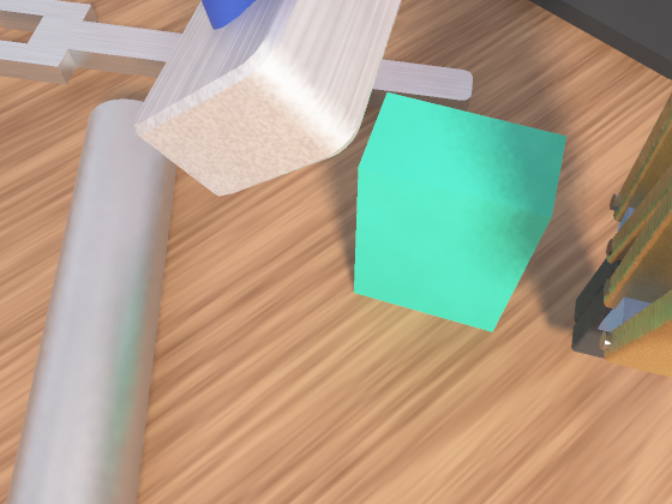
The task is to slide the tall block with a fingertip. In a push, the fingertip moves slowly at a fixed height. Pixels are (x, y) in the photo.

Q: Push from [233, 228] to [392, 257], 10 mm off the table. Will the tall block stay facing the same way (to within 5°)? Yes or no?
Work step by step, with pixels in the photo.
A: In the photo, it goes mostly right.
The center of mass is at [445, 225]. Projected to the push's height, it's at [435, 265].
The push's line passes through the center of mass.
Pushing right, through the center of mass, slides it with almost no turn.
Answer: Yes
